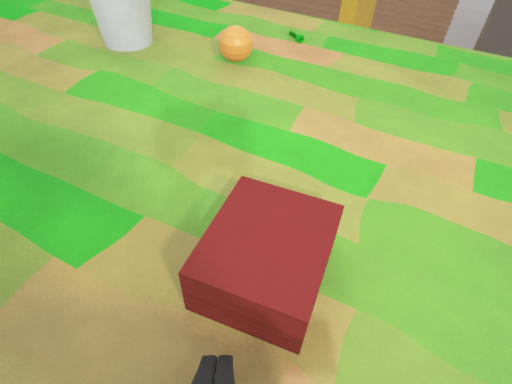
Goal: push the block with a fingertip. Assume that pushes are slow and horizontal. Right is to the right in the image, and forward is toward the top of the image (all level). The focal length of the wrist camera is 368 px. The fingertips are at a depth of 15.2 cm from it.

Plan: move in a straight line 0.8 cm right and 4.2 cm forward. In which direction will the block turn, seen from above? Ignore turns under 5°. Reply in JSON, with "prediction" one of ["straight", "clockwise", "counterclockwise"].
{"prediction": "clockwise"}

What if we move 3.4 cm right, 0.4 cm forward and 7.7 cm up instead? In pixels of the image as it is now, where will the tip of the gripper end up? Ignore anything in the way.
(330, 255)
